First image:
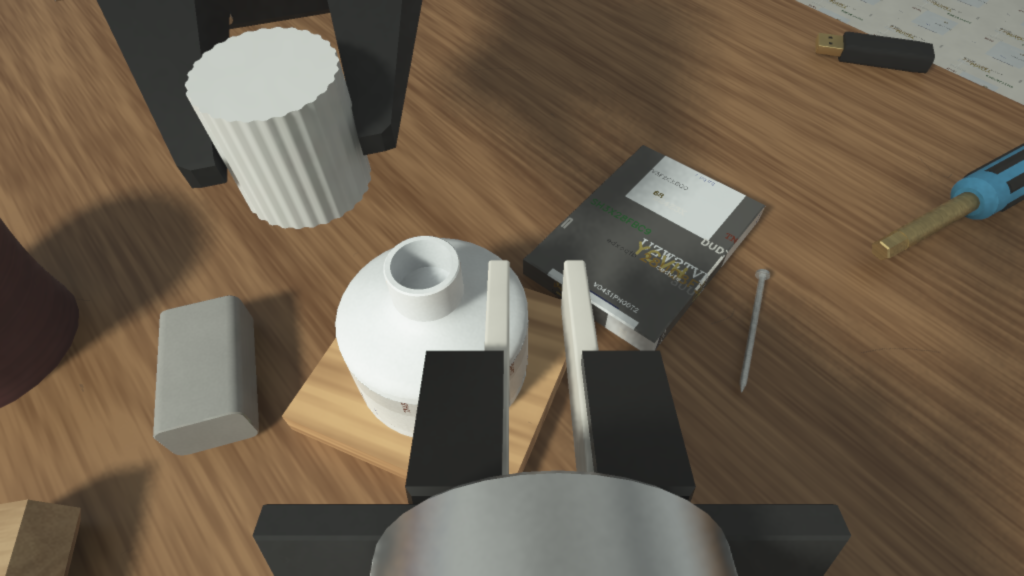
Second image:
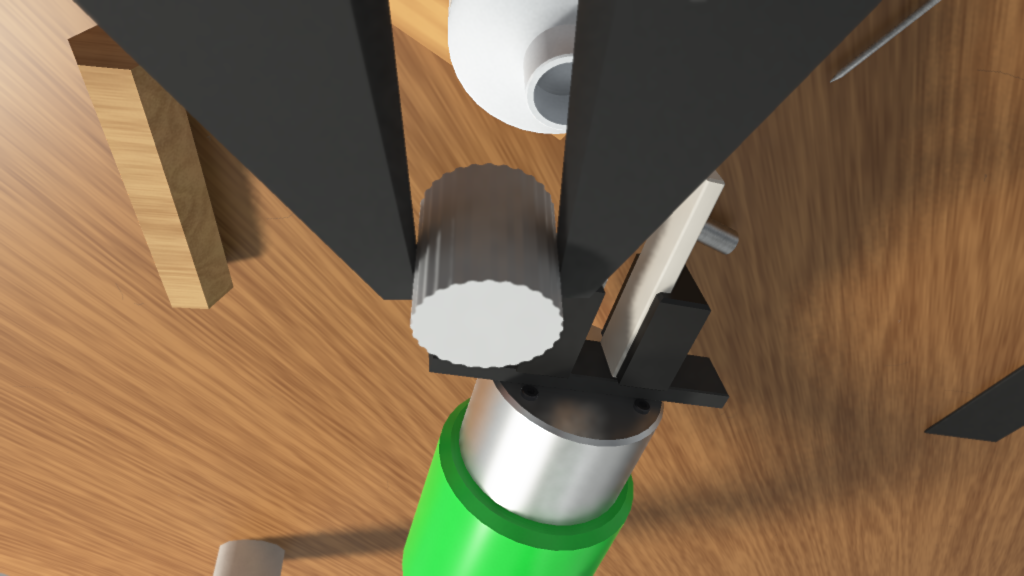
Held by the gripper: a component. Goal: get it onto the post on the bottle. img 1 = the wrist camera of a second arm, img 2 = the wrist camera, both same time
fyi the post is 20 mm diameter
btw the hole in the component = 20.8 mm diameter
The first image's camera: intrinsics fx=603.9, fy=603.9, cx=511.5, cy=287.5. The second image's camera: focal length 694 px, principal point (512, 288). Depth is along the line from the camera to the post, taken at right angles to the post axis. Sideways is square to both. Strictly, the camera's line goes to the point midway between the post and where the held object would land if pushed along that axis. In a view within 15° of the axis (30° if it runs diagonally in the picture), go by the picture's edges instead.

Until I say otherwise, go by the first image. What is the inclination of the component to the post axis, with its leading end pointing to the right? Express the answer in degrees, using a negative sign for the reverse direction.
1
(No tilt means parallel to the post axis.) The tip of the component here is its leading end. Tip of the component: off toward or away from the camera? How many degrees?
Away, 2°
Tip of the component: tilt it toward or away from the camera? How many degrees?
Toward, 2°
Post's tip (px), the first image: (421, 264)
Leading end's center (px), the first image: (309, 180)
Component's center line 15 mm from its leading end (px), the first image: (285, 123)
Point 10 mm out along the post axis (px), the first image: (416, 239)
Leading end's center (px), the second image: (487, 213)
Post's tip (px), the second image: (569, 94)
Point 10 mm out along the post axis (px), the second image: (573, 122)
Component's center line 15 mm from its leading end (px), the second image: (487, 274)
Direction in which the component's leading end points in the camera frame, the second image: [-0.02, -0.79, 0.61]
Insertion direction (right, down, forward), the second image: [-0.03, -0.77, 0.64]
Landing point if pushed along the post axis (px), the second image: (486, 100)
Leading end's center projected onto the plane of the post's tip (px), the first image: (350, 285)
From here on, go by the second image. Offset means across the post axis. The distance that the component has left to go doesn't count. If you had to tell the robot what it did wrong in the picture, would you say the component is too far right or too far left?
I'd say it's too far left.
